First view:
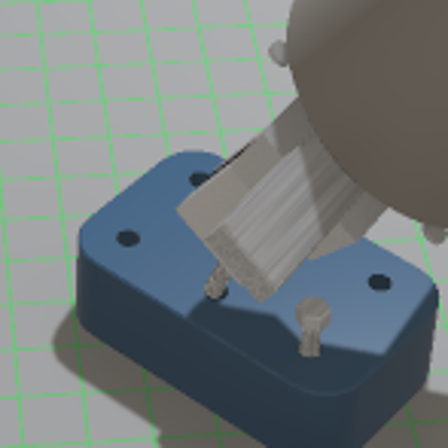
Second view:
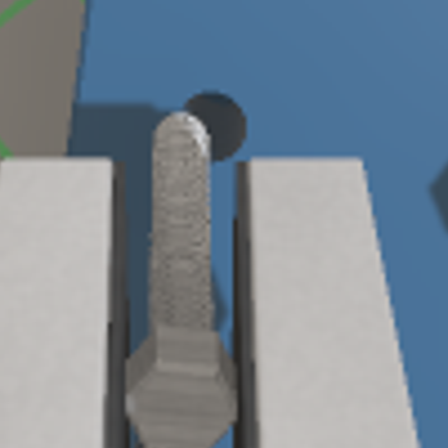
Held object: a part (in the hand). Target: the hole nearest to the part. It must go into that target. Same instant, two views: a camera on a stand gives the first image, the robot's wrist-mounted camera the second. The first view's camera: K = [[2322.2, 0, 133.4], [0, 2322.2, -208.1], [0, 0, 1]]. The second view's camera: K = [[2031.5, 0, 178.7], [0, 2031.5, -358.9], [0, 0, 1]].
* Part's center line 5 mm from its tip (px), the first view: (220, 276)
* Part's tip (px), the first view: (212, 290)
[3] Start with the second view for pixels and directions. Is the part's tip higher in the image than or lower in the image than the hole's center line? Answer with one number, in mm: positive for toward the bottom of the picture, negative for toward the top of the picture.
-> 0.2
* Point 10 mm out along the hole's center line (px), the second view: (203, 162)
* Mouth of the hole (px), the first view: (216, 291)
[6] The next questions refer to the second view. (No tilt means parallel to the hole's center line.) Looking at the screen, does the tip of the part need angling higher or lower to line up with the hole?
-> Lower
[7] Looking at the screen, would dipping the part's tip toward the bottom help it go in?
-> Yes
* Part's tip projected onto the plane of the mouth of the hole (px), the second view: (182, 128)
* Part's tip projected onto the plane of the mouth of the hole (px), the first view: (212, 298)
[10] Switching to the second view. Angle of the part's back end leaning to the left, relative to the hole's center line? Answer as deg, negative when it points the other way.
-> -4
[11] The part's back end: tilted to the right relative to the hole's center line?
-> Yes
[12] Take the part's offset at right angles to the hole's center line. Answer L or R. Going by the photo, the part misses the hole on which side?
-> L
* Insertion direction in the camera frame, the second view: [0.07, 0.00, 1.00]
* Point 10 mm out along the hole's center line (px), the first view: (218, 256)
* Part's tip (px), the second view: (180, 135)
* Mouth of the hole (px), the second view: (211, 127)
